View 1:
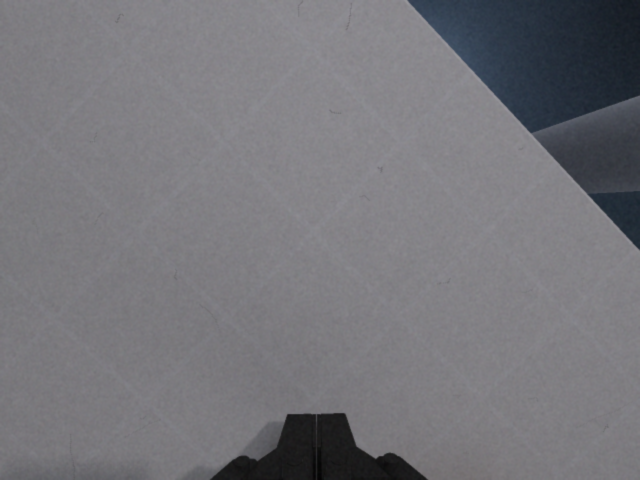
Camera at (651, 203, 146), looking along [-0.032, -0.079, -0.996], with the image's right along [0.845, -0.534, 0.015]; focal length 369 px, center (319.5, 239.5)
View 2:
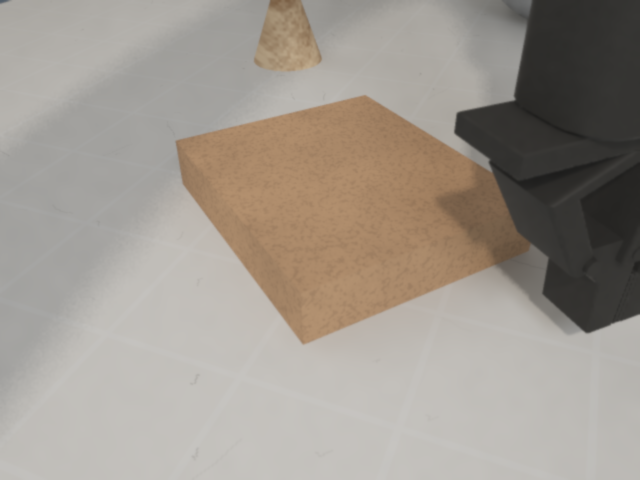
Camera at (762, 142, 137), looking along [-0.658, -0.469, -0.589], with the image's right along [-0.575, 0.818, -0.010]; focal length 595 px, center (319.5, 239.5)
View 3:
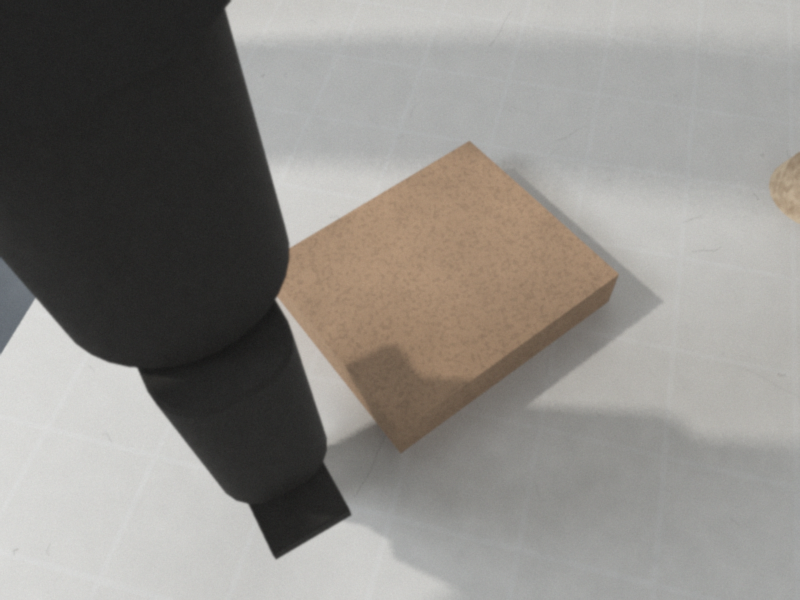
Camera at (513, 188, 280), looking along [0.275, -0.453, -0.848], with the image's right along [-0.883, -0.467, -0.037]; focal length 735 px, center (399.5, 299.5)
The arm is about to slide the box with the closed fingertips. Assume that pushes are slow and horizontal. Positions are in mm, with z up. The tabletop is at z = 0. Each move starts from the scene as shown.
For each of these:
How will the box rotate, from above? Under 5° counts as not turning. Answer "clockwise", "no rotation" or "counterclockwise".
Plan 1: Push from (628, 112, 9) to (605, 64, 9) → no rotation
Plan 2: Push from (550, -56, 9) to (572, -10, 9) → no rotation
